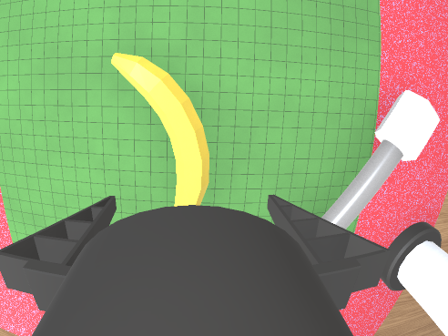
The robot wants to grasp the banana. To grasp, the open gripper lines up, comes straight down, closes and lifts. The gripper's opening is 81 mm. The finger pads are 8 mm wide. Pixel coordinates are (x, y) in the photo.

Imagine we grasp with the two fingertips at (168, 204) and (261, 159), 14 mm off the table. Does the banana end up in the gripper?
No
